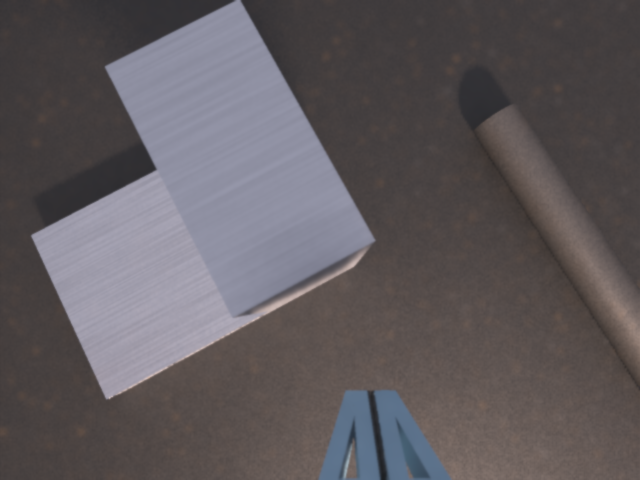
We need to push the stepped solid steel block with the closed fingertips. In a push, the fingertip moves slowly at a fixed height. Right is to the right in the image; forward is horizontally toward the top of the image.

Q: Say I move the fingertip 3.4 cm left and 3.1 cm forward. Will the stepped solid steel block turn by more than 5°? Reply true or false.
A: true

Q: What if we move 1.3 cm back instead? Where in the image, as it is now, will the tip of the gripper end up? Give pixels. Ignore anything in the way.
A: (371, 455)

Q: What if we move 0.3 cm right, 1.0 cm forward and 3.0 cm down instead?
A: (370, 344)

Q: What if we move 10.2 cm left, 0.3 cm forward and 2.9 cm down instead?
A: (17, 367)
